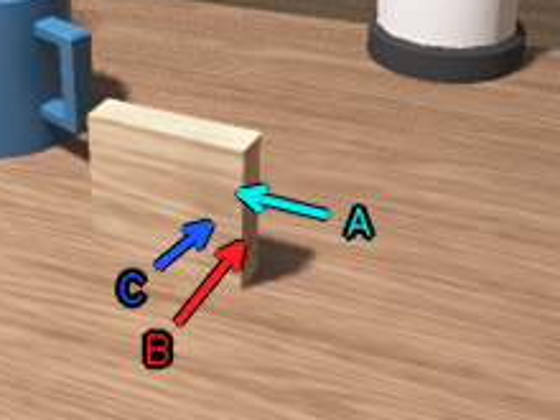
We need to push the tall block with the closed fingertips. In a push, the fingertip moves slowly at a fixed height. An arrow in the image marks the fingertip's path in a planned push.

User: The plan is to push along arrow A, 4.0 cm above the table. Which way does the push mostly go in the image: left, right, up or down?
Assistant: left

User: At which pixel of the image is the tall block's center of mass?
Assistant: (173, 192)

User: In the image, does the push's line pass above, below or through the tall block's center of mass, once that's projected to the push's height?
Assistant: Through it

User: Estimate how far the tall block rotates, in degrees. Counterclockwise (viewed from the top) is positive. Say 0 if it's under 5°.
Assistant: 0
